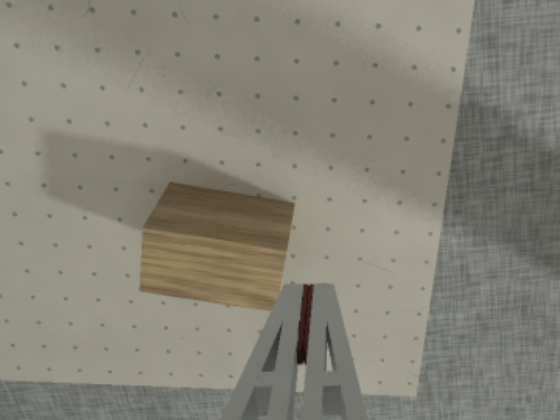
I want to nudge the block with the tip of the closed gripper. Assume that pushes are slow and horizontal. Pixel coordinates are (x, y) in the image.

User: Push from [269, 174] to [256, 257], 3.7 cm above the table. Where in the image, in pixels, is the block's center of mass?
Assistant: [221, 244]

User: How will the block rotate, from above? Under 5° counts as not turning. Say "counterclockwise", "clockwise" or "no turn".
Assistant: clockwise
